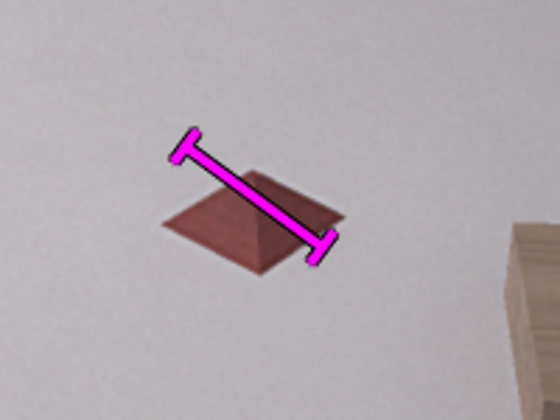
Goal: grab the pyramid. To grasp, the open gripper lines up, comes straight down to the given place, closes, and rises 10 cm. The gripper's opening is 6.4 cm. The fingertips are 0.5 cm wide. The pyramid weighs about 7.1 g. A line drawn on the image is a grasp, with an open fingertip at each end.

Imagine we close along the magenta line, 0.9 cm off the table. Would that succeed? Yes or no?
No
